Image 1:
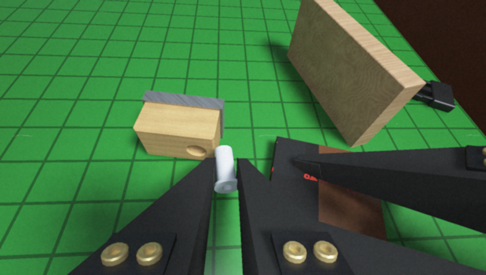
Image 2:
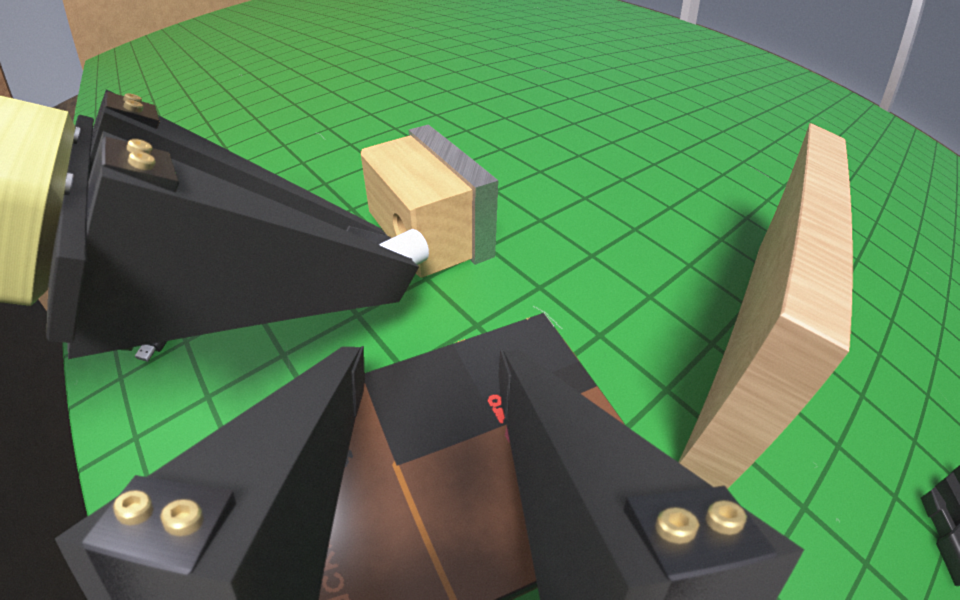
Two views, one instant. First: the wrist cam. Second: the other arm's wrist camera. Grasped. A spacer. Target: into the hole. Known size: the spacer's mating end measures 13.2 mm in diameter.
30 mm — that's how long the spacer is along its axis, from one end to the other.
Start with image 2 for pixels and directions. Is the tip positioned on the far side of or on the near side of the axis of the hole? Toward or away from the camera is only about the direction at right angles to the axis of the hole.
near side
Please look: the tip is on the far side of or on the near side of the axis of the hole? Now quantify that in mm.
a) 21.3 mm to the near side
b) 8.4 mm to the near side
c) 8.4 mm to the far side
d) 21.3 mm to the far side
a
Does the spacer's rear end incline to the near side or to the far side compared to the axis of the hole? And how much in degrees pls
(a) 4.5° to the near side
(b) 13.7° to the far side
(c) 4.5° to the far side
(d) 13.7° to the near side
d
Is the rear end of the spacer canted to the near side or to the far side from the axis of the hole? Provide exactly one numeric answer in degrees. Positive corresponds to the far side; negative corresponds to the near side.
-13.7
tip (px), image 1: (223, 150)
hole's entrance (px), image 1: (196, 150)
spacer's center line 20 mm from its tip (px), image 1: (226, 173)
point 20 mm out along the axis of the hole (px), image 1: (190, 174)
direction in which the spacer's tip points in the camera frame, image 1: [-0.16, -0.77, 0.62]
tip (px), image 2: (417, 245)
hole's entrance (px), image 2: (400, 231)
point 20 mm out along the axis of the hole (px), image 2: (357, 247)
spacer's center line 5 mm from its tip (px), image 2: (407, 250)
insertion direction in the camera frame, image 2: [0.86, -0.36, 0.35]
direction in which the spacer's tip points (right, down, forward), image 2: [0.71, -0.44, 0.54]
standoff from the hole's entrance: 1.8 mm
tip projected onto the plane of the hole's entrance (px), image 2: (421, 244)
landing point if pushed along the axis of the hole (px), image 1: (223, 148)
